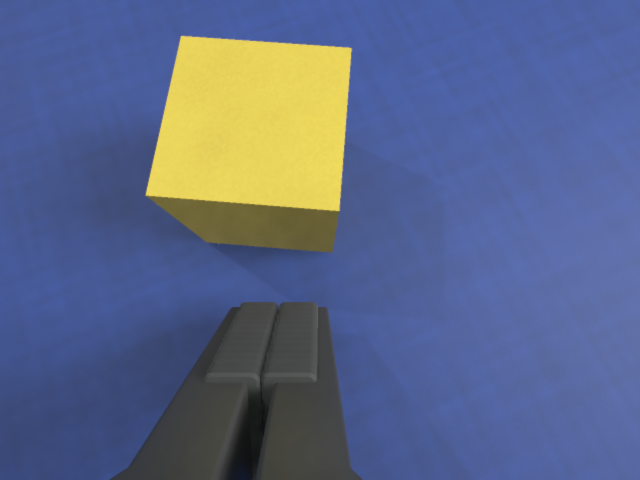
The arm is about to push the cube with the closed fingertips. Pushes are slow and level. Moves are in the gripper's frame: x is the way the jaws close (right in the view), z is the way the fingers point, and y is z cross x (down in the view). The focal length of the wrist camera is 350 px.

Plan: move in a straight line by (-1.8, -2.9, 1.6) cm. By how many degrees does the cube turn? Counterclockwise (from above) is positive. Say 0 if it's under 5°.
-19

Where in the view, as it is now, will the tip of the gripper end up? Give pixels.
(219, 218)

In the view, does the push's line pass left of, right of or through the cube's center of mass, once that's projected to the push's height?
Left of it

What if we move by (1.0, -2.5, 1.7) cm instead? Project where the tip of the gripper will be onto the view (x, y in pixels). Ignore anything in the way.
(321, 231)

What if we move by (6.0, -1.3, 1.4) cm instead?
(497, 276)

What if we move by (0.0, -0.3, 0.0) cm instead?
(280, 332)

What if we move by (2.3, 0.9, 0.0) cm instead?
(371, 376)
